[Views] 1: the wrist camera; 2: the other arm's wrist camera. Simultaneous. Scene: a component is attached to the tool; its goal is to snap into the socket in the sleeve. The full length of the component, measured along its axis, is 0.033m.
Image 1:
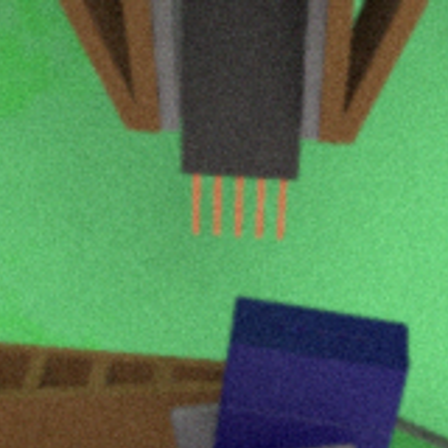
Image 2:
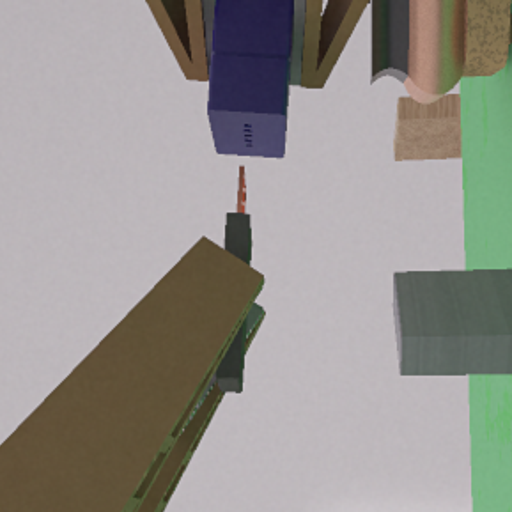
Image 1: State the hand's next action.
Swing the component's rear end 6° right, pivoting on its leading end. Move the component 0.012 m right. Then slide it straight in.
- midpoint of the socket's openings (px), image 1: (320, 332)
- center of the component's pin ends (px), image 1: (238, 235)
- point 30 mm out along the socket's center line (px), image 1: (369, 91)
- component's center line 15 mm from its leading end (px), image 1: (242, 108)
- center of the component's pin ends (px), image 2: (243, 179)
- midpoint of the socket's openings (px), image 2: (248, 136)
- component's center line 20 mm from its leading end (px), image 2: (234, 305)
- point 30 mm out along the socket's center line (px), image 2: (235, 313)
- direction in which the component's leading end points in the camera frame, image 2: [0.06, -0.99, 0.10]
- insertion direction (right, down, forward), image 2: [0.08, -1.00, -0.01]
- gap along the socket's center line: 0.011 m
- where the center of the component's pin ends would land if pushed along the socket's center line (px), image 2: (248, 110)
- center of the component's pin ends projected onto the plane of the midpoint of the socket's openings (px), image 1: (226, 315)
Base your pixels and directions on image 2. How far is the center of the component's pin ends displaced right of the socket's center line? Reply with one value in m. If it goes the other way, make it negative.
0.000
